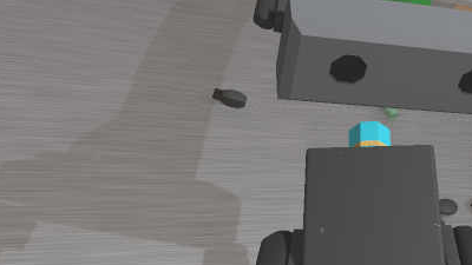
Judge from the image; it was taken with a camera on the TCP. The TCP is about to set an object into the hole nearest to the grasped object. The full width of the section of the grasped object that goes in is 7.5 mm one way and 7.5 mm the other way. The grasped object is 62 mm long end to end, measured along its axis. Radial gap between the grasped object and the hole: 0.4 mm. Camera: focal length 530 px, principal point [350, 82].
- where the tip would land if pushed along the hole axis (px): [350, 53]
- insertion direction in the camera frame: [-0.14, -0.62, 0.77]
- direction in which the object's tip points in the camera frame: [0.00, -0.72, 0.70]
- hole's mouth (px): [348, 70]
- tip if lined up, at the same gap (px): [365, 151]

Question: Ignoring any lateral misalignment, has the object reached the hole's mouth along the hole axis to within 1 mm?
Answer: no

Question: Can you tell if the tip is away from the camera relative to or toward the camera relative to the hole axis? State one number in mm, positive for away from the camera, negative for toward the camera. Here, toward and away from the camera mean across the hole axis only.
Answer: -4.5

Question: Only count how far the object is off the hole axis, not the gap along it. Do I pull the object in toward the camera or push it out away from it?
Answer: Push it out away from the camera, 4.5 mm.

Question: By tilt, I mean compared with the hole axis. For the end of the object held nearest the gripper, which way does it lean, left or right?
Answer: left

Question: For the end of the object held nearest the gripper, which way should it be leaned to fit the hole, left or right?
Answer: right

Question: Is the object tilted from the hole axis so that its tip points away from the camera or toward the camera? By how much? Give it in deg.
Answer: toward, 6°
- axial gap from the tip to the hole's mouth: 25.9 mm
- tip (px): [369, 133]

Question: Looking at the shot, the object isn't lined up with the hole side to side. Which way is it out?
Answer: Right
